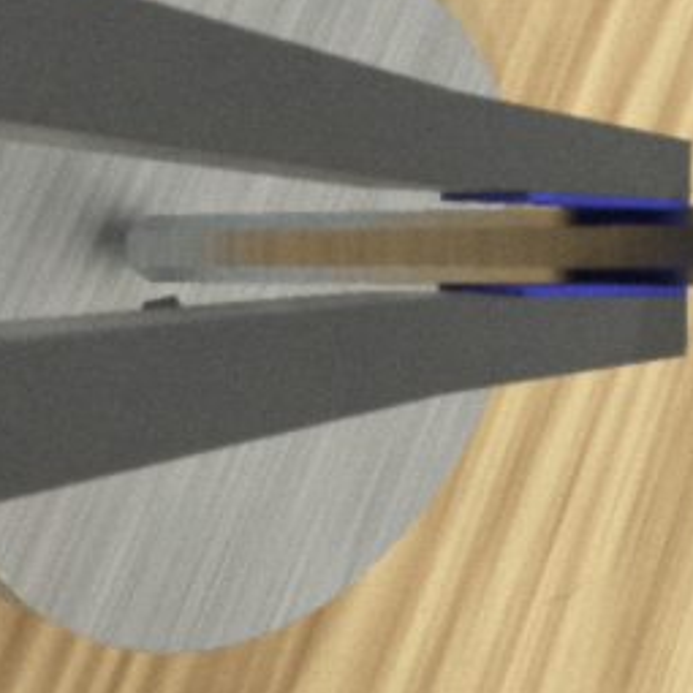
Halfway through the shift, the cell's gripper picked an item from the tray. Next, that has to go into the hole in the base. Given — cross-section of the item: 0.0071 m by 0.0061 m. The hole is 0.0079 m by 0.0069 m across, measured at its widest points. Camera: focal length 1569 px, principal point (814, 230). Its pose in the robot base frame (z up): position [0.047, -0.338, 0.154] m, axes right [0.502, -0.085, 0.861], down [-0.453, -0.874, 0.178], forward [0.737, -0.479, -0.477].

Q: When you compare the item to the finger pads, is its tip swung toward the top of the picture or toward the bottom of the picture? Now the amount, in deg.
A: Down, 1°
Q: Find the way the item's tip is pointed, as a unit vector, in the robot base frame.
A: [-0.15, -0.13, -0.98]
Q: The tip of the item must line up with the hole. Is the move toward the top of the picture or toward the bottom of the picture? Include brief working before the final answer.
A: Tip at (148, 248), hole at (160, 328)
Gap along the axis ≈ 2.3 mm
Pushed straight in, it lands at (133, 244)
Its miss has a component of 73.2 px toward the top of the picture
Scale that way ≈ 9.53 px/mm
Offset = 73.2 / 9.53 = 7.7 mm
=> Down
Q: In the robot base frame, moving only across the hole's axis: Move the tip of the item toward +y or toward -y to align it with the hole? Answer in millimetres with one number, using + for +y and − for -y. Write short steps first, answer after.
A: Move toward the bottom of the picture ≈ 7.7 mm, along [-0.68, -0.73, 0.00]
Move away from the viewer ≈ 6.9 mm, along [0.73, -0.68, 0.00]
y: 7.7 × -0.73 + 6.9 × -0.68 = -10.3 mm
=> -10.3
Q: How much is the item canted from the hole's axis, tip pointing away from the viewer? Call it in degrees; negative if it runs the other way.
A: -1
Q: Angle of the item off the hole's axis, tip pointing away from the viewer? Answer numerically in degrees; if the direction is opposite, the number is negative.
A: -1
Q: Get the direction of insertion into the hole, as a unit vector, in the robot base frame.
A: [0.00, 0.00, -1.00]
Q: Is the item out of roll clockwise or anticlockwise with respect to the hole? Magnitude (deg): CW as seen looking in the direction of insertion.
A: Anticlockwise, 20°
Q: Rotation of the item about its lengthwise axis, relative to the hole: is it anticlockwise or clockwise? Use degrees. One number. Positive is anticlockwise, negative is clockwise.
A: +20
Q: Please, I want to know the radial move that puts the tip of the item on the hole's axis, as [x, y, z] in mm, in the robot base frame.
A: [-0.2, -10.3, 0.0]
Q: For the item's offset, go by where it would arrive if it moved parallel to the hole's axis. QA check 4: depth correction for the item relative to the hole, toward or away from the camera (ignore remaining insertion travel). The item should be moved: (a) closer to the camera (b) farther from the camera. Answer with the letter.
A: b
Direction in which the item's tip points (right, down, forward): [-0.91, 0.01, 0.42]
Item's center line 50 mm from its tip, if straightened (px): (518, 351)
